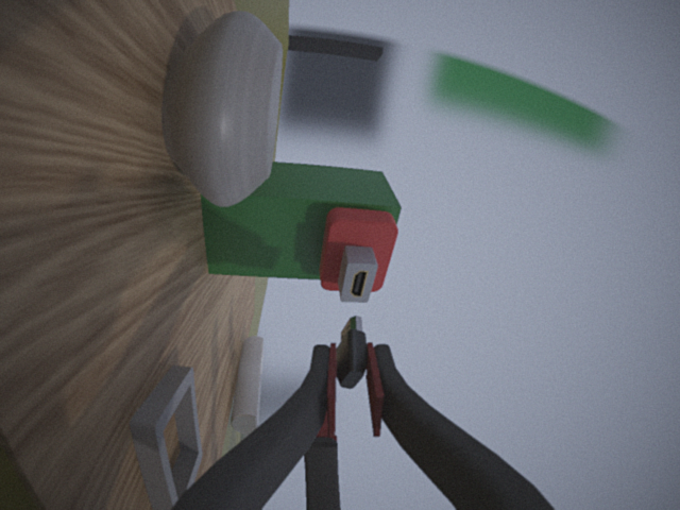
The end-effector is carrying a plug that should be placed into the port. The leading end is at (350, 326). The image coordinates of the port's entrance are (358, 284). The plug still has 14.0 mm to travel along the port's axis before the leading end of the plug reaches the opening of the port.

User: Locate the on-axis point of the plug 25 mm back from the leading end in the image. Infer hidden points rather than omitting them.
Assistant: (351, 373)

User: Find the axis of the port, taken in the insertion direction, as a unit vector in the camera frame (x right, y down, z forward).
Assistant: [-0.10, -0.60, 0.79]

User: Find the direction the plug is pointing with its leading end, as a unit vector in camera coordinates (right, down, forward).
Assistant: [0.00, -0.55, 0.83]

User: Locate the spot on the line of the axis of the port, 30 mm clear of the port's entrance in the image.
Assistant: (369, 337)

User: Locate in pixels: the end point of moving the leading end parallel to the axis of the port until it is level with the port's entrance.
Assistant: (346, 302)

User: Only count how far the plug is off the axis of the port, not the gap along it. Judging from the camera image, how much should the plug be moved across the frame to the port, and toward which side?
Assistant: 7 mm toward the right

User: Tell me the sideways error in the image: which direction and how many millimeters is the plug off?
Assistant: Left, 7 mm

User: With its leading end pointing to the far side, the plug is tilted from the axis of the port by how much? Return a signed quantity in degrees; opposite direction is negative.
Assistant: 4

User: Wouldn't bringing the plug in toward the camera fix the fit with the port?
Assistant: Yes

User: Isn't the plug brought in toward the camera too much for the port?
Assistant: No

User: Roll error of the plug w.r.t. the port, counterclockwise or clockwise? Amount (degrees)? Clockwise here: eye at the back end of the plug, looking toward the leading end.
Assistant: Clockwise, 15°

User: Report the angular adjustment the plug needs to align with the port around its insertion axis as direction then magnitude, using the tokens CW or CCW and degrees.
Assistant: CCW 15

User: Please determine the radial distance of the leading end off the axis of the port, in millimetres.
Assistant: 12 mm
